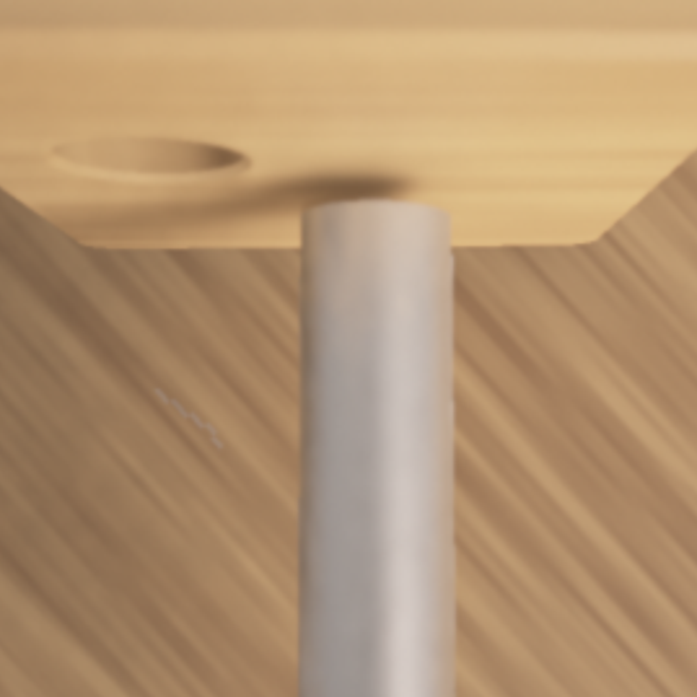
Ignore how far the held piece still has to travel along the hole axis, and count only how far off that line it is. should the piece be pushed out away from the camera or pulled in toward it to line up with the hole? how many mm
pulled in toward the camera, 4.4 mm
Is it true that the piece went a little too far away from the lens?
Yes
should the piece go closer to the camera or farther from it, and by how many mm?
closer to the camera, 4.4 mm
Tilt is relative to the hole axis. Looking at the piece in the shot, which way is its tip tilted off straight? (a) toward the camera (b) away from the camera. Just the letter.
b
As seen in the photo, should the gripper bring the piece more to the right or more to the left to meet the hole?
It should bring it more to the left.
